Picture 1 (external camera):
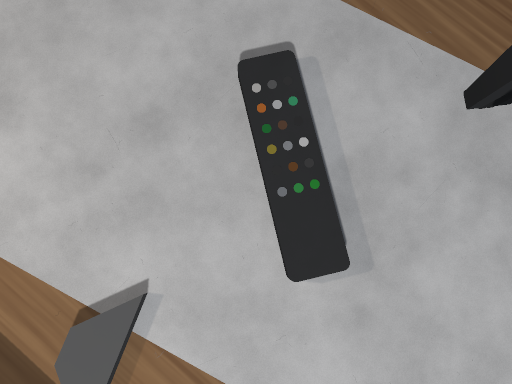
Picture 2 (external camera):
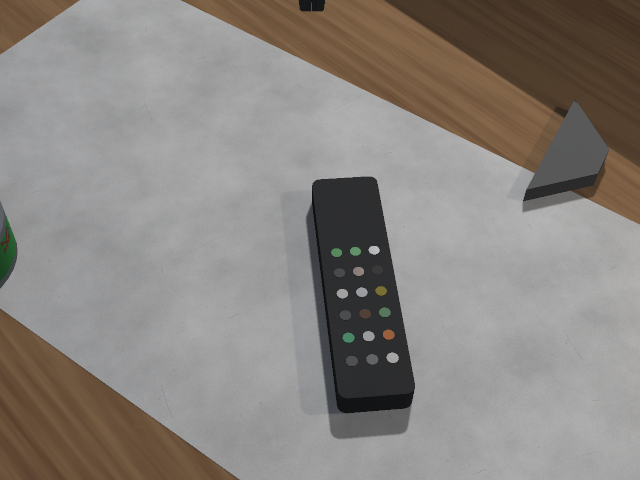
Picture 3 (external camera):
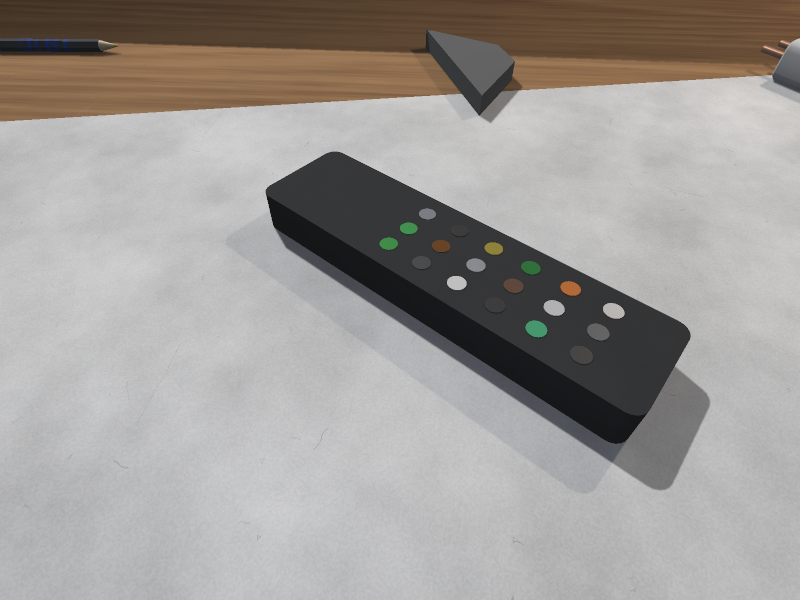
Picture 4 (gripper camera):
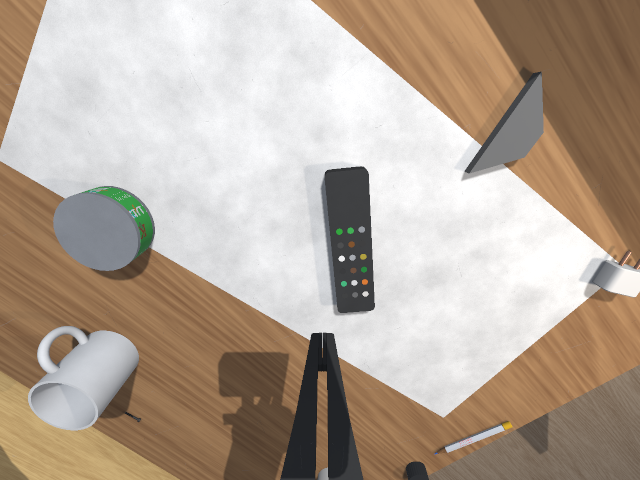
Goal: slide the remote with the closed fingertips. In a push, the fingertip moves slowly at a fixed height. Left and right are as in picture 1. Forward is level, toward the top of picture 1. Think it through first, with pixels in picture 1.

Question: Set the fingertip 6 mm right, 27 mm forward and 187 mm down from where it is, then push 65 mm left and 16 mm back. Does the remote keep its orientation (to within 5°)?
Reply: Center of mass: [290, 163]
Path: [345, 158] to [257, 178]
Looking along the push, its line passes 6 mm left of the center of mass.
Pushing on the left turns it clockwise.
Answer: No.
